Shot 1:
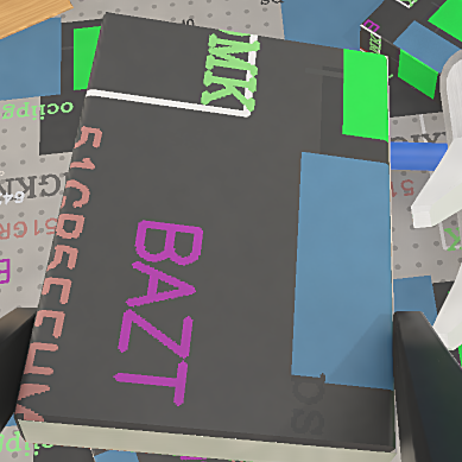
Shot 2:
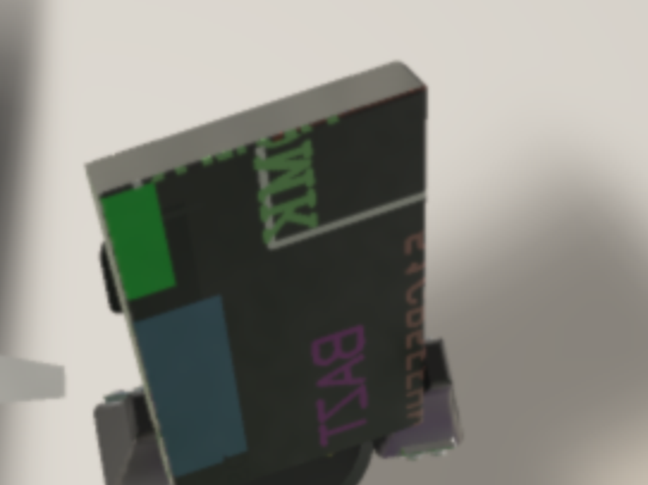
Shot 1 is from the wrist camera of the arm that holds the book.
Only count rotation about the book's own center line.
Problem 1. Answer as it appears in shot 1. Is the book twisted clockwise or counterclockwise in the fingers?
Clockwise

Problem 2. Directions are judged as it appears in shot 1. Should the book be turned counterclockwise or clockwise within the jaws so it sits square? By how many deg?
Counterclockwise, 11.5°

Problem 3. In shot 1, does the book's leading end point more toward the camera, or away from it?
Away

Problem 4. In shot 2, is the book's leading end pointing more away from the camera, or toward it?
Toward
